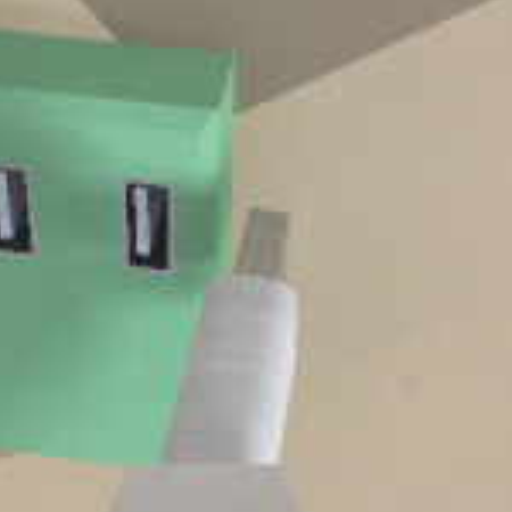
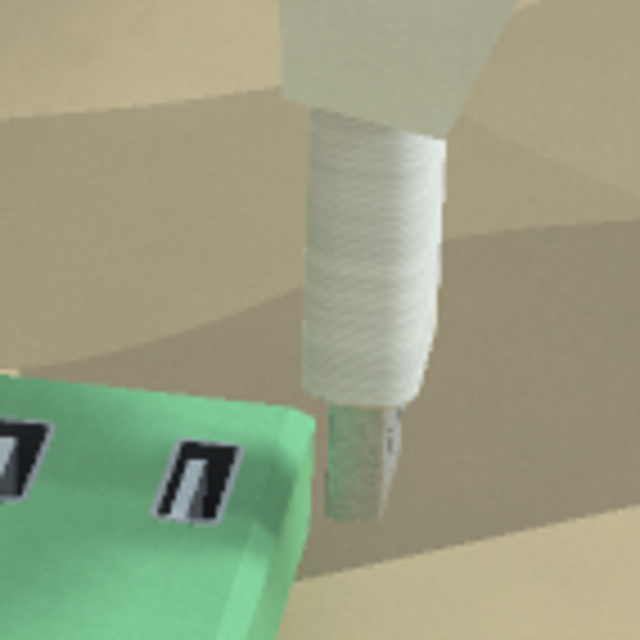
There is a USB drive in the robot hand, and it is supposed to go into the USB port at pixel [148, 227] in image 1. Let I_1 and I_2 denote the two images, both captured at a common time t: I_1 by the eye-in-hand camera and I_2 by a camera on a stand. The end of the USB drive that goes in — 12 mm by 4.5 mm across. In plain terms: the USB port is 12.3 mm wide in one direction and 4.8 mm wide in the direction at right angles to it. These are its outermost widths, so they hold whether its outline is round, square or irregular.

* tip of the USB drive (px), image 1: (268, 249)
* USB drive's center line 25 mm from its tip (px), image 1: (229, 424)
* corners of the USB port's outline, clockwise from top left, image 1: (125, 181), (168, 186), (169, 270), (128, 265)
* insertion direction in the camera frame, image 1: [0.17, -0.57, 0.80]
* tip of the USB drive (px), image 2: (363, 483)
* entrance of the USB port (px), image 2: (198, 481)
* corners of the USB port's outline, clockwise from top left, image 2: (182, 441), (239, 447), (213, 522), (155, 516)
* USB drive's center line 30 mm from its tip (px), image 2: (377, 159)
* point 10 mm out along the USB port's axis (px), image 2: (201, 376)
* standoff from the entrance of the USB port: 1.6 mm
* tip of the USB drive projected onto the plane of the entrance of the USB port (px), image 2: (362, 499)
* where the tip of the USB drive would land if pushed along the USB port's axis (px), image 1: (270, 240)
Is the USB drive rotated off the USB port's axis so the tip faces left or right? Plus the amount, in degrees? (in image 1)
0 deg
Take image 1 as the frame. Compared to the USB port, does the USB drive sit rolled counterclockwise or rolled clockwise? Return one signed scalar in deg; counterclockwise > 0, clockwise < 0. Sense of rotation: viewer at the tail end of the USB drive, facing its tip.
0
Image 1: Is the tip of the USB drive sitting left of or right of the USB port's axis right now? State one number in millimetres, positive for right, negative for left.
+13.6
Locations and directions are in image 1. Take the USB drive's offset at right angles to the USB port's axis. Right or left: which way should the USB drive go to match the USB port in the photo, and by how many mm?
Left, 13.6 mm
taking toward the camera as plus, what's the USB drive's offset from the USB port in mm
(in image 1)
+2.7 mm
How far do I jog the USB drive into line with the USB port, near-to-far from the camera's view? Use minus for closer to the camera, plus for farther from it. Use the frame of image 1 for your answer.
+2.7 mm
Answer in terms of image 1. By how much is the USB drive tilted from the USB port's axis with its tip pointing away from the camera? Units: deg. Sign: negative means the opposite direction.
-2
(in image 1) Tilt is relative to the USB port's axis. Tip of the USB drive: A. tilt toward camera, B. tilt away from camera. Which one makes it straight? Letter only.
B
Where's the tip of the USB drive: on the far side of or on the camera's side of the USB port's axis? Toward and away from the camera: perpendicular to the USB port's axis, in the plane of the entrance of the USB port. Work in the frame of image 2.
camera's side
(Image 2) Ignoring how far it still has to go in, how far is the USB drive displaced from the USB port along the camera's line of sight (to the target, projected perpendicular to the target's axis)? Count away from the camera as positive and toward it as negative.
-1.8 mm
